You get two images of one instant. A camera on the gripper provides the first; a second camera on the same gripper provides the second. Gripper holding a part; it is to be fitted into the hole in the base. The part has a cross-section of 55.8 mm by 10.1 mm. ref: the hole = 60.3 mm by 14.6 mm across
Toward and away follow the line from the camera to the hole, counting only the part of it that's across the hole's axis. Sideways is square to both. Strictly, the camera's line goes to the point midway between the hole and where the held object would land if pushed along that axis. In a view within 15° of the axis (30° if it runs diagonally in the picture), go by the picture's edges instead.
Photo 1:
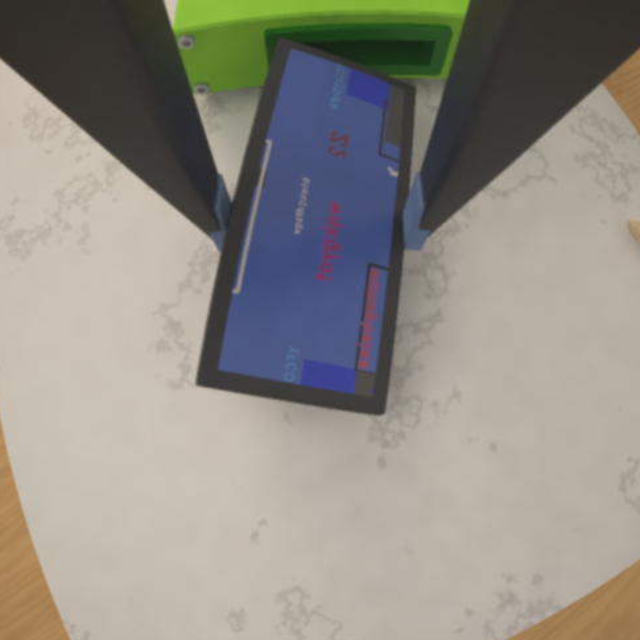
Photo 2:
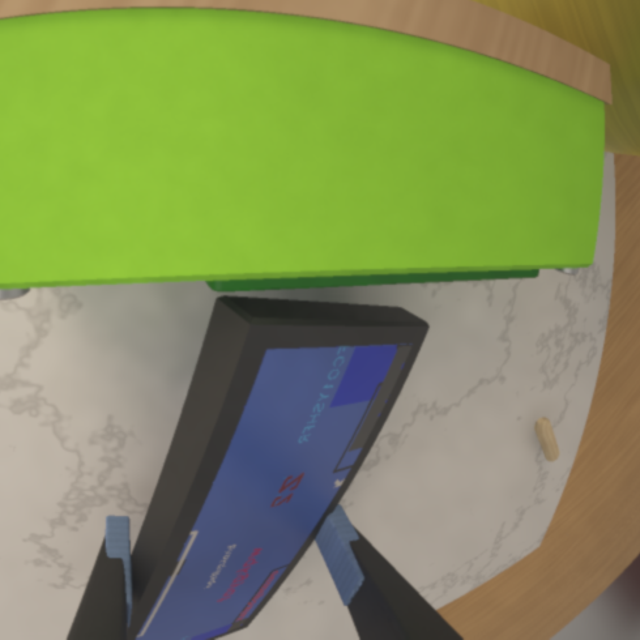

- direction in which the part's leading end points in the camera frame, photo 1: [0.14, -0.98, 0.14]
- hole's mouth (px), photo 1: (359, 53)
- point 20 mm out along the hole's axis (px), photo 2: (364, 358)
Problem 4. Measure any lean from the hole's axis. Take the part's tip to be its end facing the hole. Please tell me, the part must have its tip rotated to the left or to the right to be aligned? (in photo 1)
To the left.
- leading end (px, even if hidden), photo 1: (346, 67)
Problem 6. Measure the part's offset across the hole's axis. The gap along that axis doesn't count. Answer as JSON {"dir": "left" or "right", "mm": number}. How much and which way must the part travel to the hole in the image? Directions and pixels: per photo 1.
{"dir": "right", "mm": 6.3}
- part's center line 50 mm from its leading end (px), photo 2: (261, 500)
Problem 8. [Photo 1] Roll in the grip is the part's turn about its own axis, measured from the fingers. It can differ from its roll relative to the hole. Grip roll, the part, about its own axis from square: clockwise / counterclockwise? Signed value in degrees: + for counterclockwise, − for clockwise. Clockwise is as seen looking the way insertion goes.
-20
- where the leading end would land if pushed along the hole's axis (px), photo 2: (351, 265)
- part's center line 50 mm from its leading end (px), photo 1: (328, 170)
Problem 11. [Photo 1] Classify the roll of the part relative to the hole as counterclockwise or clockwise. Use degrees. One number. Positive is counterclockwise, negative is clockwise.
-20
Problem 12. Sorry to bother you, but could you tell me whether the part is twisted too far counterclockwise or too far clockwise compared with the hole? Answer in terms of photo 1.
Clockwise
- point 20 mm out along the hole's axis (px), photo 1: (367, 86)
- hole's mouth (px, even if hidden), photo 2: (378, 263)
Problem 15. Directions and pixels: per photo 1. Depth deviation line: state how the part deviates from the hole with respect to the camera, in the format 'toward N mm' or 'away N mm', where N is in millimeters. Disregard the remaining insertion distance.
toward 1.7 mm
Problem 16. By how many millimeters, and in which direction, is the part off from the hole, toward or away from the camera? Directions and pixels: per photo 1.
1.7 mm toward the camera
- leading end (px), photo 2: (346, 311)
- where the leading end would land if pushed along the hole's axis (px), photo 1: (343, 53)
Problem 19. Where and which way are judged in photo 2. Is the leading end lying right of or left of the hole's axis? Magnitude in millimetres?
left, 5.3 mm
